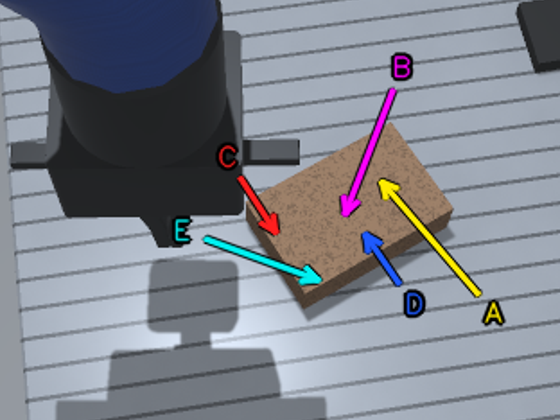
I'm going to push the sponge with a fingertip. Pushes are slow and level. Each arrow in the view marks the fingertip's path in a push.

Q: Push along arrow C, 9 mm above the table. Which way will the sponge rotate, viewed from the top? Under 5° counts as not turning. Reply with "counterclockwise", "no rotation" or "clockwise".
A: counterclockwise

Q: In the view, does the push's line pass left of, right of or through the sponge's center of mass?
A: Left of it

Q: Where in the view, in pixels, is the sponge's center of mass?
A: (347, 214)

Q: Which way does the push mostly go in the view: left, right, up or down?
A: down
